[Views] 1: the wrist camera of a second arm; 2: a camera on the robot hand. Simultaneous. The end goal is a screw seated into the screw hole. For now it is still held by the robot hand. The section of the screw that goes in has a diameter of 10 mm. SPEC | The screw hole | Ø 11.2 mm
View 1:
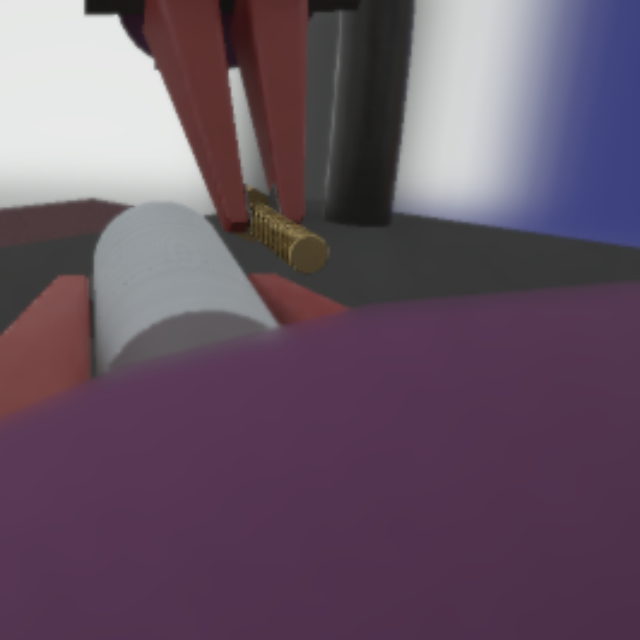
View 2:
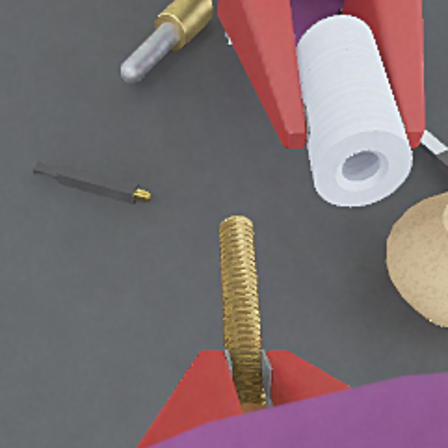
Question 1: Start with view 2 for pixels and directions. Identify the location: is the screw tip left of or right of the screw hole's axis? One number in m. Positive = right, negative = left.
-0.0377

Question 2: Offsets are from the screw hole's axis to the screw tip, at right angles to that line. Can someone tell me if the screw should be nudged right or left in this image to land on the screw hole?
It should be nudged right.

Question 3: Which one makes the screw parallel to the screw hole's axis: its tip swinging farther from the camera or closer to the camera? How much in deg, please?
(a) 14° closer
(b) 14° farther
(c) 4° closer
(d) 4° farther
d
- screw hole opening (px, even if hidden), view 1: (158, 265)
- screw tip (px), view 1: (309, 254)
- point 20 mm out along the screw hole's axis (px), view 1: (150, 240)
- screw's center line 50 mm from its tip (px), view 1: (259, 220)
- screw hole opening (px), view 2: (361, 171)
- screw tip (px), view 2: (236, 226)
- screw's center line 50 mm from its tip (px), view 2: (245, 384)
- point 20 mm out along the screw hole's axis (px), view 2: (373, 218)
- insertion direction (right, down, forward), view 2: [0.03, -0.84, 0.55]
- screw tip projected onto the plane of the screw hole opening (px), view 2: (233, 181)
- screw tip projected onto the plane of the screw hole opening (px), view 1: (335, 280)
